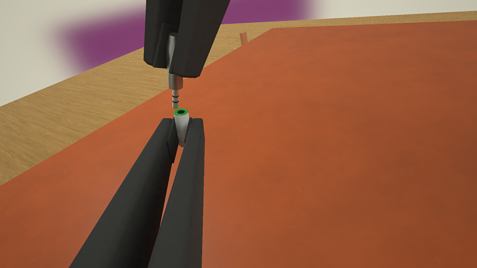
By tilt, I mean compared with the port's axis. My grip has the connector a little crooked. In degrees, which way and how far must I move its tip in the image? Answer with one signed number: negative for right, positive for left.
-7°

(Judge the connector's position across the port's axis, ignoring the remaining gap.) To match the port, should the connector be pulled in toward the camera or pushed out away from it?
Pulled in

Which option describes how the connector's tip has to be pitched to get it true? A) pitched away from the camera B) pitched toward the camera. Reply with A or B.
B

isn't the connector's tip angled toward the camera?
no

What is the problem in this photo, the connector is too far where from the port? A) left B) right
A

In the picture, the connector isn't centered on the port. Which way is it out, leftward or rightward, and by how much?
Leftward, 2.6 mm

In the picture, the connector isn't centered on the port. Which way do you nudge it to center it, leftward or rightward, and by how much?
Rightward, 2.6 mm
